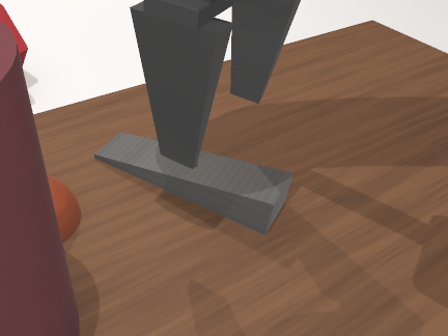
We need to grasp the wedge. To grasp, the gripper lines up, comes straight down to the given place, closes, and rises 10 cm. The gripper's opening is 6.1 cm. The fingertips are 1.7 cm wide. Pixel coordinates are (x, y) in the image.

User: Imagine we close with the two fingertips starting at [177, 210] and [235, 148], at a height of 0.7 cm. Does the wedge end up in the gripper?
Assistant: Yes.
